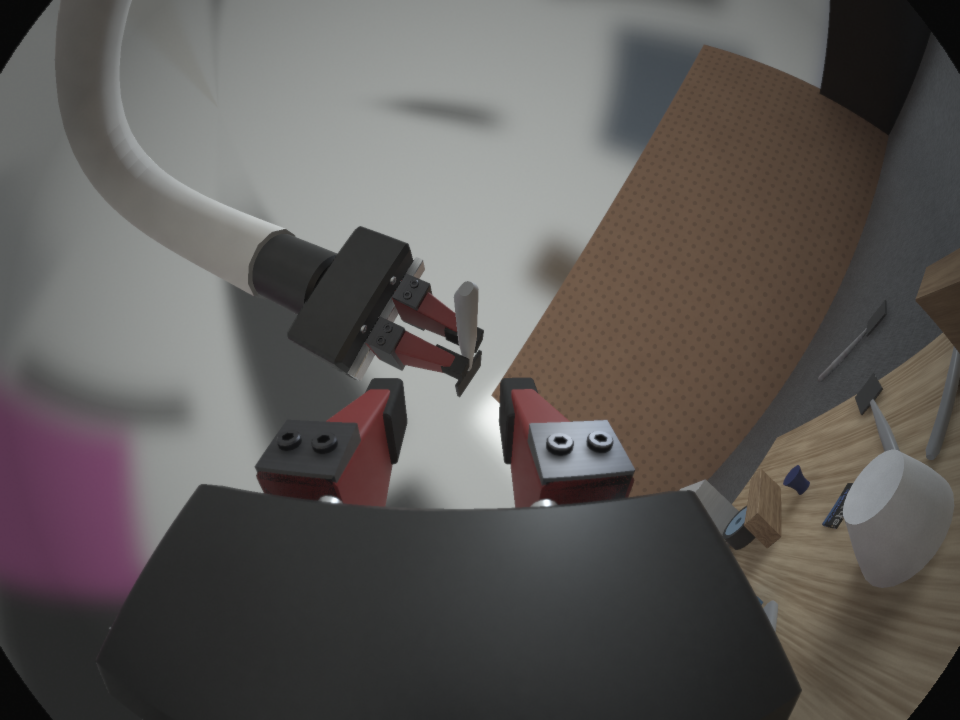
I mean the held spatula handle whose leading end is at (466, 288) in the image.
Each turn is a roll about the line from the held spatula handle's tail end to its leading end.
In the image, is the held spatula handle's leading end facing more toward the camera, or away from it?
Toward
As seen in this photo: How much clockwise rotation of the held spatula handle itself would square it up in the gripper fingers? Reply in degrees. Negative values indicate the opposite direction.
-7
